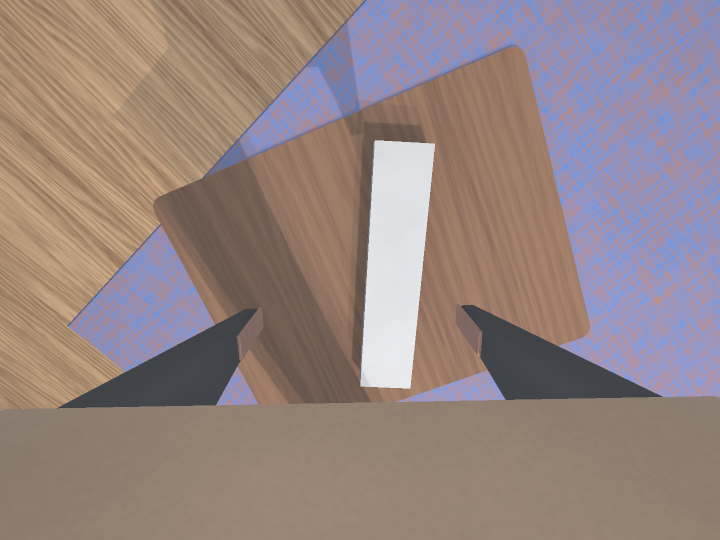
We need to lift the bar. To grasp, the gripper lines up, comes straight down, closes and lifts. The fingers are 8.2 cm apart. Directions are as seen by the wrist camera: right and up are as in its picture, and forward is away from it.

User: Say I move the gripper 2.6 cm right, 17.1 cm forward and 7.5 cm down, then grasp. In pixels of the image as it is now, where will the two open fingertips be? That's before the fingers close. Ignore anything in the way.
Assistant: (344, 372) and (432, 370)

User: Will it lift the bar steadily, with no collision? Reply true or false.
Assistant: true

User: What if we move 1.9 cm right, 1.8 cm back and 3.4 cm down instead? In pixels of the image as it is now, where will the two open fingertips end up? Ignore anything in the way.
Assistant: (299, 415) and (519, 411)

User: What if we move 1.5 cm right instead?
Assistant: (297, 317) and (490, 313)

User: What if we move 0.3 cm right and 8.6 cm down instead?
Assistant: (269, 519) and (462, 516)

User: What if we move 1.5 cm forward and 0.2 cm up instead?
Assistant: (272, 307) and (446, 304)
